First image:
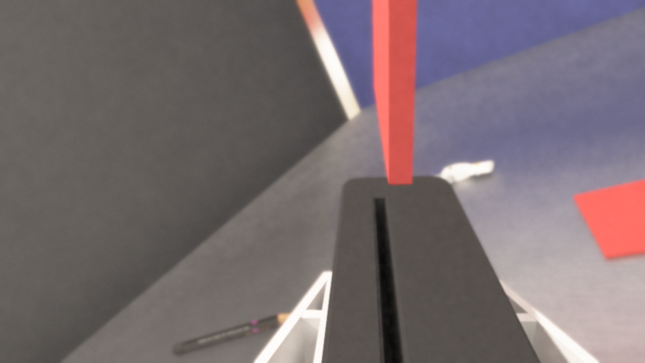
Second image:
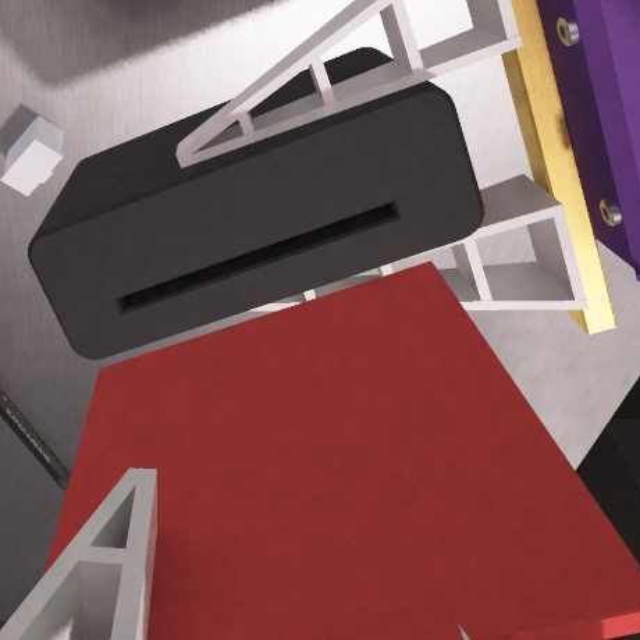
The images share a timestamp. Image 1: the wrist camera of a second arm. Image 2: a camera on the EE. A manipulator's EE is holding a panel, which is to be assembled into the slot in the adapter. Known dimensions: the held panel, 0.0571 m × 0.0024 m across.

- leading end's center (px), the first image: [385, 117]
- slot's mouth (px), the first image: [385, 258]
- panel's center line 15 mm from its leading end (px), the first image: [385, 23]
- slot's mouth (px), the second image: [250, 260]
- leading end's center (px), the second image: [258, 323]
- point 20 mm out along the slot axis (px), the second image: [256, 301]
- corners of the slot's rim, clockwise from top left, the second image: [116, 299], [392, 203], [396, 216], [121, 311]
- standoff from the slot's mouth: 29.2 mm
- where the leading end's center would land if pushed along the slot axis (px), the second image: [250, 259]
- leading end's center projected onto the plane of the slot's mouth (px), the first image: [386, 258]

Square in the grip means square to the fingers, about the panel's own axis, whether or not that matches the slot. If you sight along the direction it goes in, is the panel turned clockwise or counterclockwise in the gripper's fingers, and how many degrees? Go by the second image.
Counterclockwise, 22 degrees

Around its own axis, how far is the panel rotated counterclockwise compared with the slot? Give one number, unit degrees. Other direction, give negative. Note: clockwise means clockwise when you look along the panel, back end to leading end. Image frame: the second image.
0
